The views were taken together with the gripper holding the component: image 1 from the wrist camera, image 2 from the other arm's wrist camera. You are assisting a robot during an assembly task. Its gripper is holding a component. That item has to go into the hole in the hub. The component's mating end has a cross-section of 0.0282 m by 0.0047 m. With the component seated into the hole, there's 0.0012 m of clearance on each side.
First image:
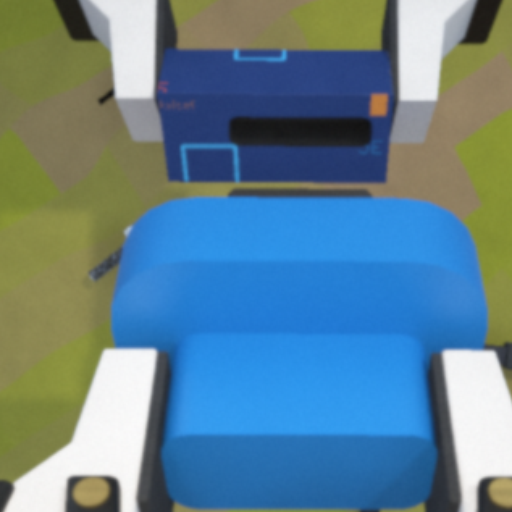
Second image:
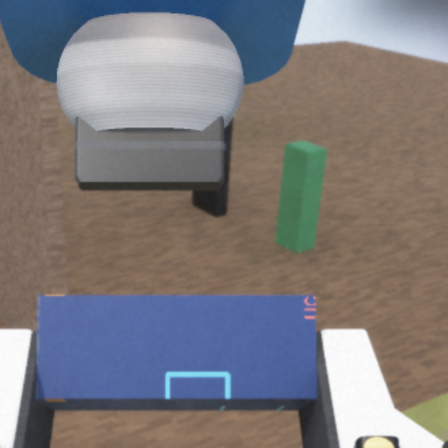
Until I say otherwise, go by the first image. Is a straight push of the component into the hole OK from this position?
Yes. It's lined up and straight, so guide it straight in.

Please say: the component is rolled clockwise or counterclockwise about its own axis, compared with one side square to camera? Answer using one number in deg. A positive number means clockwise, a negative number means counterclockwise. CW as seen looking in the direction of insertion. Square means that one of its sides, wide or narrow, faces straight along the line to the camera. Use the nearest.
0.0
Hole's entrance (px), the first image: [300, 132]
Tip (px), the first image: [300, 198]
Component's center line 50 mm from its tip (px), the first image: [299, 385]
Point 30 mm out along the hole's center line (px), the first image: [300, 219]
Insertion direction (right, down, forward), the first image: [-0.01, -0.76, 0.65]
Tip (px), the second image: [149, 186]
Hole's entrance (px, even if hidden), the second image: [149, 307]
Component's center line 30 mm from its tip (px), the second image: [150, 37]
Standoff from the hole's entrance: 23.3 mm
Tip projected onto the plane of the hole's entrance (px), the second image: [149, 307]
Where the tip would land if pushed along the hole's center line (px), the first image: [300, 132]
